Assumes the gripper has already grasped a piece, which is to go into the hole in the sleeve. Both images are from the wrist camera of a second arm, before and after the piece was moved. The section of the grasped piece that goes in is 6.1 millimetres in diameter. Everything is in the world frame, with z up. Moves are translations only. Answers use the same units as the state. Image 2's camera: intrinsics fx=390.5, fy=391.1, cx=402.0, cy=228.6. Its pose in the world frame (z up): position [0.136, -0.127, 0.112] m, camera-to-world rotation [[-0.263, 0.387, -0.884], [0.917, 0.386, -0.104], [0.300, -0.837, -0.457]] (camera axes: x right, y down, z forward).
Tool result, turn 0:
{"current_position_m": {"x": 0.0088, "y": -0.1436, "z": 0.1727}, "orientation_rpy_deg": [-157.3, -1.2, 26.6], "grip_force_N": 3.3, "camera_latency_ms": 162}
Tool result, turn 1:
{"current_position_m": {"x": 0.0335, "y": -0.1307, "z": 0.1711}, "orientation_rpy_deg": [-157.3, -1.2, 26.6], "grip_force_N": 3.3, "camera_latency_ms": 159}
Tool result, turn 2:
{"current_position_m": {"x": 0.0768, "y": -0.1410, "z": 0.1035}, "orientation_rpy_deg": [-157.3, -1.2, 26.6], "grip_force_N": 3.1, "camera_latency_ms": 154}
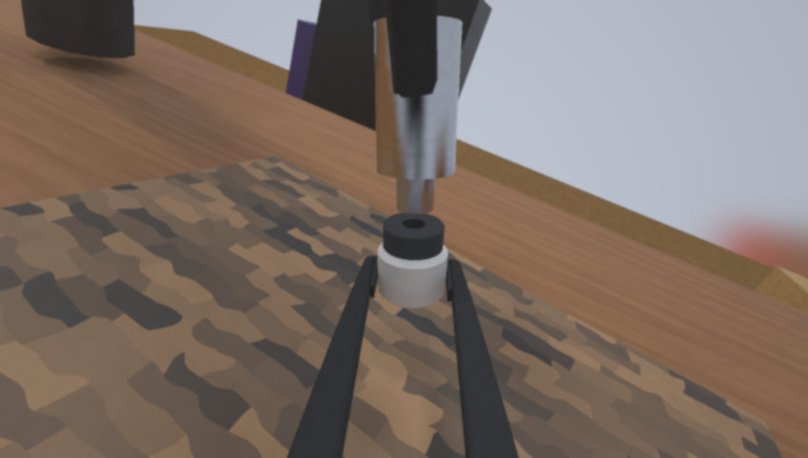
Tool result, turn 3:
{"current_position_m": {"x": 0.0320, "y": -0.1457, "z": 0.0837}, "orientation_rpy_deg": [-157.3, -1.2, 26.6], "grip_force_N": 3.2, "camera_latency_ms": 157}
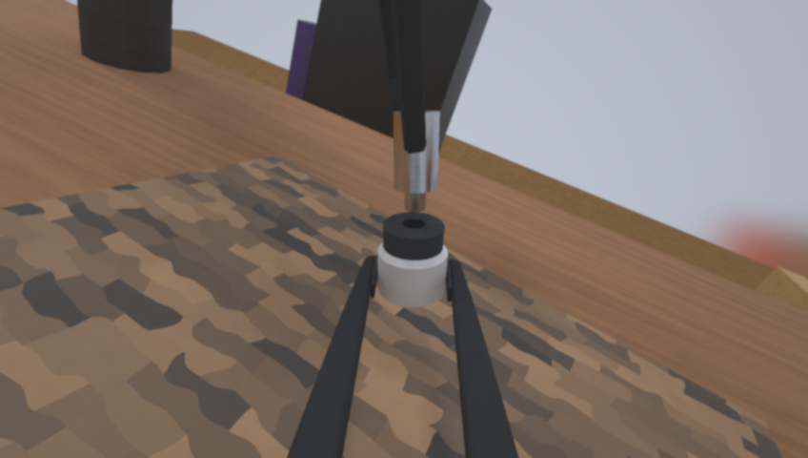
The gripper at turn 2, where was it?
{"x": 0.0768, "y": -0.1410, "z": 0.1035}

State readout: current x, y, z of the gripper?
{"x": 0.0320, "y": -0.1457, "z": 0.0837}
